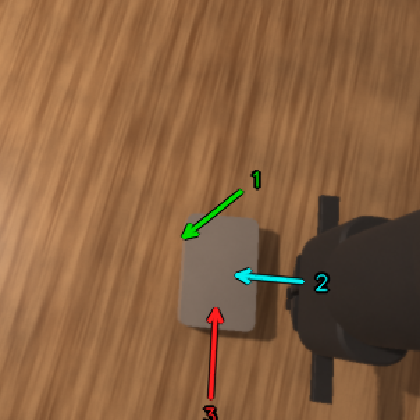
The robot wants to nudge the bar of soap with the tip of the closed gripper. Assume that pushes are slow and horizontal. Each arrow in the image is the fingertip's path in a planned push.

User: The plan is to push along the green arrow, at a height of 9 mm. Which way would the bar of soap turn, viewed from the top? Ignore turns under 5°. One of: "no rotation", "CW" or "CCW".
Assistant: CCW
